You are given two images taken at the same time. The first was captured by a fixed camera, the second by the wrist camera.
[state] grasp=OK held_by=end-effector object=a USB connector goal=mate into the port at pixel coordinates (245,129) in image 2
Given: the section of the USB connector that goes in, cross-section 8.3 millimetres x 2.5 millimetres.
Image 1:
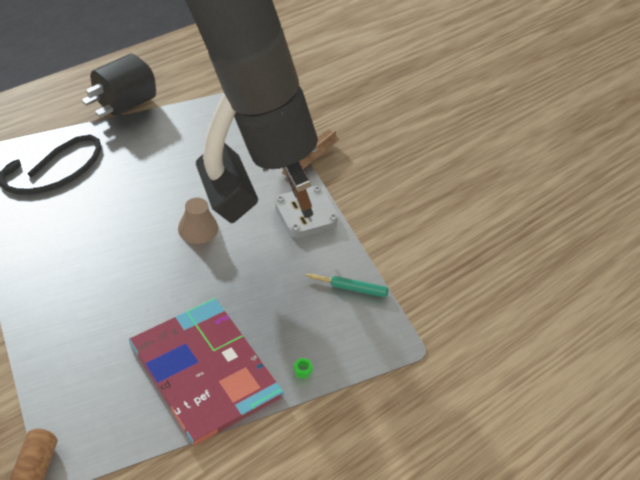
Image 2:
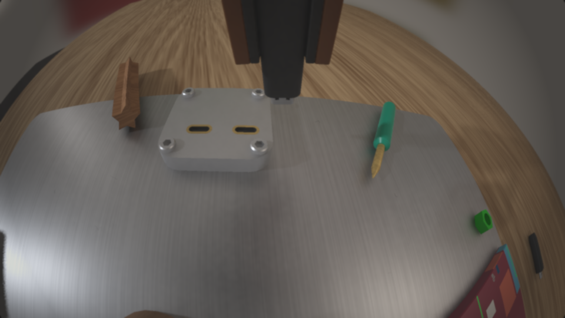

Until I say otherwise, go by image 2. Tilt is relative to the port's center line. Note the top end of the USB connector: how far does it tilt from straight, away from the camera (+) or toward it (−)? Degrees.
-16°
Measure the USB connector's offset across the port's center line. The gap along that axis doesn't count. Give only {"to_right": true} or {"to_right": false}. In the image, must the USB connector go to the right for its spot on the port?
{"to_right": false}
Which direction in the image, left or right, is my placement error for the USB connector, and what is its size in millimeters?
Right, 13 mm
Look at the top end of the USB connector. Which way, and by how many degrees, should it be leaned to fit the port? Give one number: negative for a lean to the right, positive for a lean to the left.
-8°
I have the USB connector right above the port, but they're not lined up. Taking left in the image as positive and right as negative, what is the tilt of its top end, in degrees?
8°
